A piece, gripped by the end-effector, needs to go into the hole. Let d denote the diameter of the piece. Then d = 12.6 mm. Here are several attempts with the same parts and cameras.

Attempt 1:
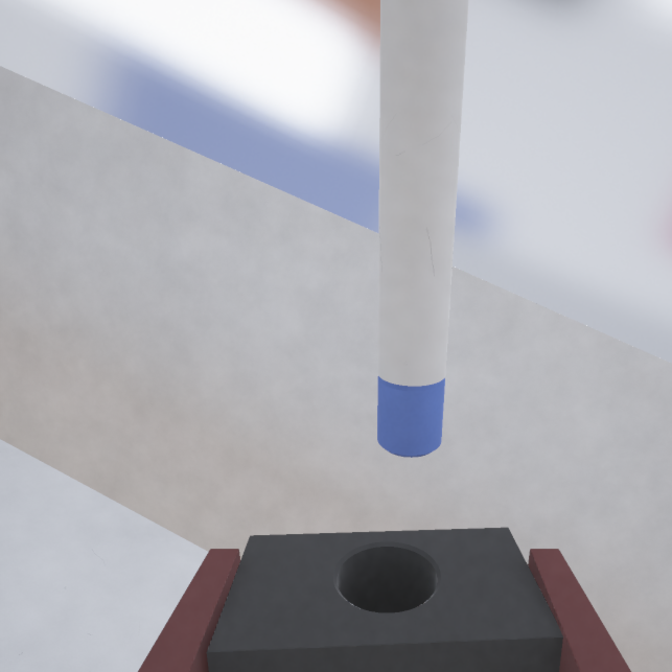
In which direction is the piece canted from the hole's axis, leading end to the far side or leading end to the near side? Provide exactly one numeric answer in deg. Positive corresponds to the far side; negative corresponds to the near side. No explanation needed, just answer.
6
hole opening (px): [387, 573]
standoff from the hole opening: 26.6 mm

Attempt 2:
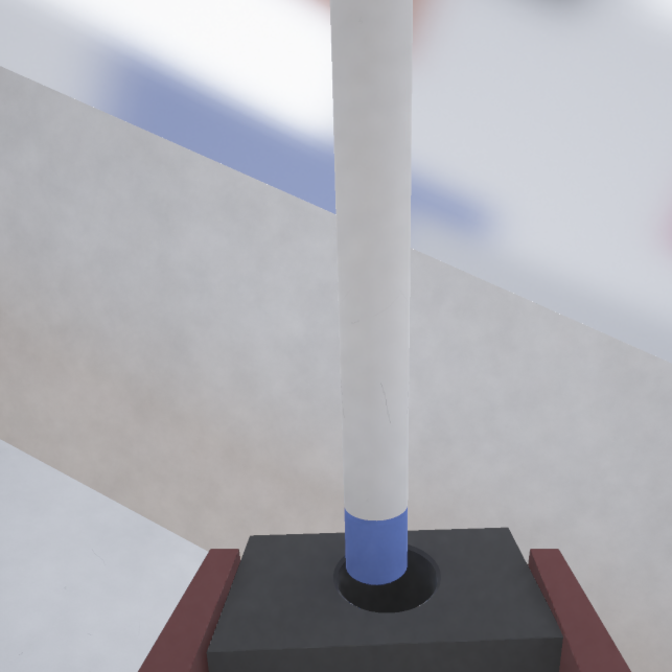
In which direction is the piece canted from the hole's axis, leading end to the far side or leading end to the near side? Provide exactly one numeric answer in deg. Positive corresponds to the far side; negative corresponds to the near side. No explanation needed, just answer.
0
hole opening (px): [387, 573]
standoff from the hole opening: 0.2 mm
